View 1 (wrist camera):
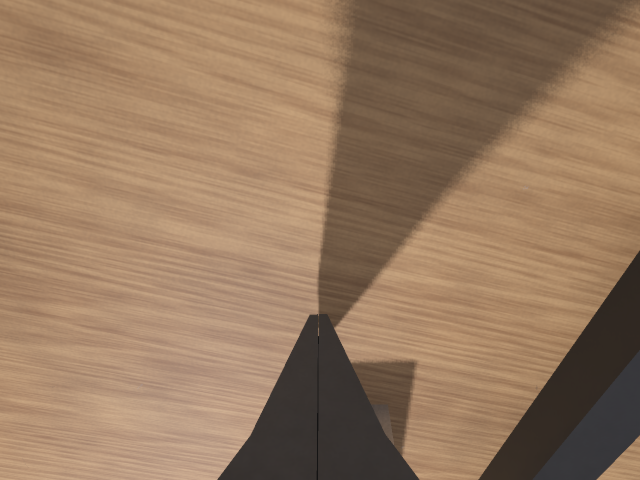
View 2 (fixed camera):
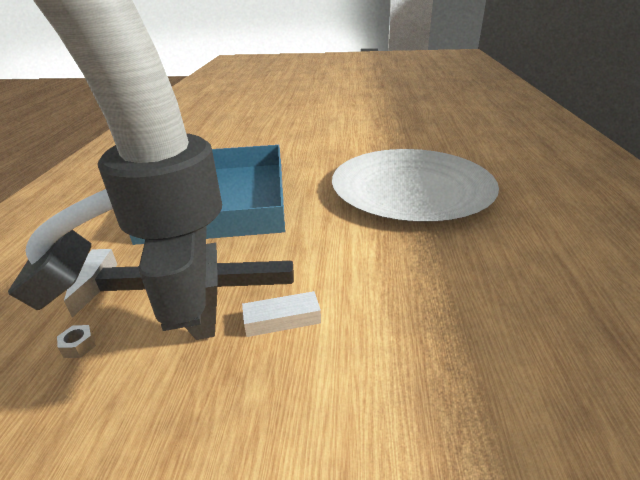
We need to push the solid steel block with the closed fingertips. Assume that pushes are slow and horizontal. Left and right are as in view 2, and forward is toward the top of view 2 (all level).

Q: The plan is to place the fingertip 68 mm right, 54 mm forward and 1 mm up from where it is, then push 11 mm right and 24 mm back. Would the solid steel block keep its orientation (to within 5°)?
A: No
